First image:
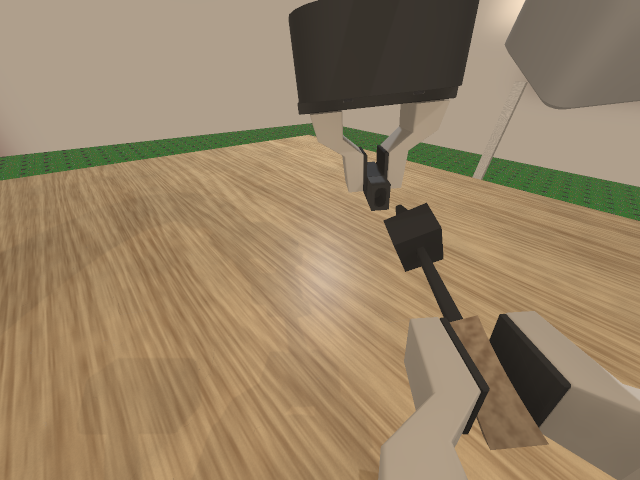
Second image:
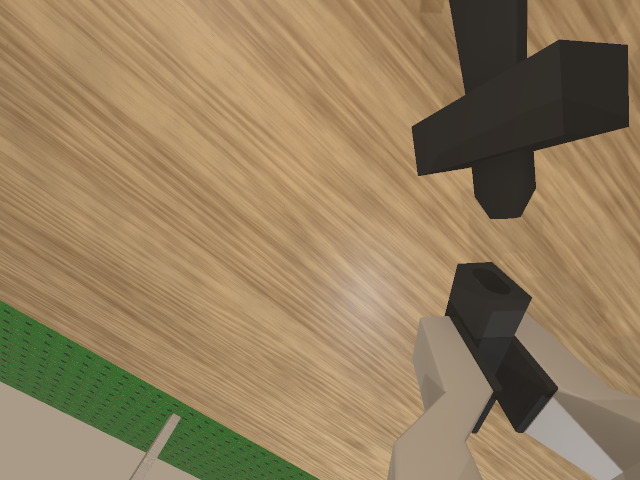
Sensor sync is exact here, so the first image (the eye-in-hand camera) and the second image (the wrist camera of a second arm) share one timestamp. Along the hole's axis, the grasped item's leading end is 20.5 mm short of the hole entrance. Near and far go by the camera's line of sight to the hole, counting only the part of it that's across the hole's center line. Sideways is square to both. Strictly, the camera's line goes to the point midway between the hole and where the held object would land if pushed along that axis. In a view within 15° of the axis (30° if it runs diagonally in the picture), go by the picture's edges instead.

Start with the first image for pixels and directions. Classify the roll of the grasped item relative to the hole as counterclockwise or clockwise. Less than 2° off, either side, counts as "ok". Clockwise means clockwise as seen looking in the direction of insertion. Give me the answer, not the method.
Counterclockwise
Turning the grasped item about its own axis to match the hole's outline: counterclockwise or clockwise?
Clockwise
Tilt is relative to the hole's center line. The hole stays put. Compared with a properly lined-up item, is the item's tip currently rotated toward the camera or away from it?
The tip is rotated 22° toward the camera.
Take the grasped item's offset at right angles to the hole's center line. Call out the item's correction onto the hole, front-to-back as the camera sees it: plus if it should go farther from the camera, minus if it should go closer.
+0.7 mm
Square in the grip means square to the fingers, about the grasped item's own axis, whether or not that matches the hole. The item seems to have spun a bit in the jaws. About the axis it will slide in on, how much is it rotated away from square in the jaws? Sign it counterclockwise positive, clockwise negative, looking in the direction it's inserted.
22°
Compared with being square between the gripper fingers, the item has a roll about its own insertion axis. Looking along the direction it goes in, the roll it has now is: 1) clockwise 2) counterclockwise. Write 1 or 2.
2
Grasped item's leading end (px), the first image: (399, 208)
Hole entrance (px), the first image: (380, 198)
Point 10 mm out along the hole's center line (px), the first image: (384, 205)
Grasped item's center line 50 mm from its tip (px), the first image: (446, 305)
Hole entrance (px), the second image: (490, 278)
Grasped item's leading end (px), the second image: (504, 217)
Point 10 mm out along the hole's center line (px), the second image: (501, 248)
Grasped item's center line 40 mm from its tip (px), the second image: (488, 27)
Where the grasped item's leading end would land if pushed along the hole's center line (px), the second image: (481, 287)
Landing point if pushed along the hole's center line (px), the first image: (388, 192)
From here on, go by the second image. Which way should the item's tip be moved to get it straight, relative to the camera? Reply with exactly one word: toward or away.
away
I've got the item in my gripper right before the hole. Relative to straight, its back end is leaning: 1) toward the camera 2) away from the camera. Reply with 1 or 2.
2
